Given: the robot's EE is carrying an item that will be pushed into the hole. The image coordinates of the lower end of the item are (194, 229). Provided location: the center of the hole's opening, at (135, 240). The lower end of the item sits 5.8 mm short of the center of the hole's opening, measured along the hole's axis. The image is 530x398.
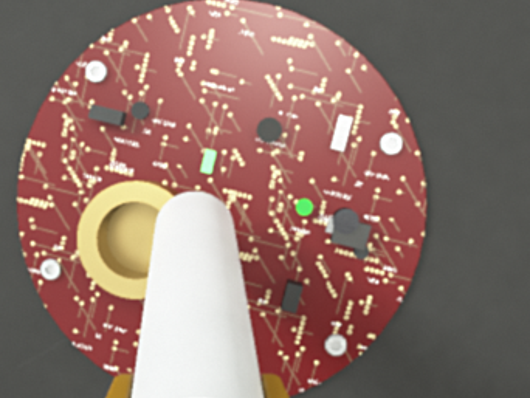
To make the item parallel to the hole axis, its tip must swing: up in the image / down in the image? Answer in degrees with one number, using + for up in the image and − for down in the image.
-13
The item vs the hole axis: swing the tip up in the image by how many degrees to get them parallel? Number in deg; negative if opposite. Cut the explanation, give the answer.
-13
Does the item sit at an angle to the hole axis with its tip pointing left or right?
left
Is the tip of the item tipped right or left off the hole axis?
left
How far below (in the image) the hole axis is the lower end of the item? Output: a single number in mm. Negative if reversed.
-4
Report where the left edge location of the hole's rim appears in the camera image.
(96, 240)
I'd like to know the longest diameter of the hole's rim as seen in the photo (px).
78
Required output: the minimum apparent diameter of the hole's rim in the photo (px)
76
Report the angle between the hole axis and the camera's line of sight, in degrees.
12
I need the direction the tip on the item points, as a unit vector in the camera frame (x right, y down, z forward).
[0.00, -0.31, 0.95]
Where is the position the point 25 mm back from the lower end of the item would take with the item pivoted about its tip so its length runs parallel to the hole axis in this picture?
(185, 237)
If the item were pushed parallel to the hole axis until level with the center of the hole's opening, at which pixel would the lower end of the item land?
(196, 227)
